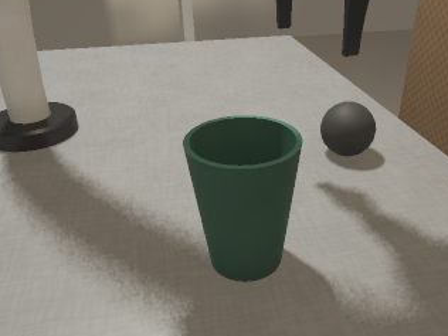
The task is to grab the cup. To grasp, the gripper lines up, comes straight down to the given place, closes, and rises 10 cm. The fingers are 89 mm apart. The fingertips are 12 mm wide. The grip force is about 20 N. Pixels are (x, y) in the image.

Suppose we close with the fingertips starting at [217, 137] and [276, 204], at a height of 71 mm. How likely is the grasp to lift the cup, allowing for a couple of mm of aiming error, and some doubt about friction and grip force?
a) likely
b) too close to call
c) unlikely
a
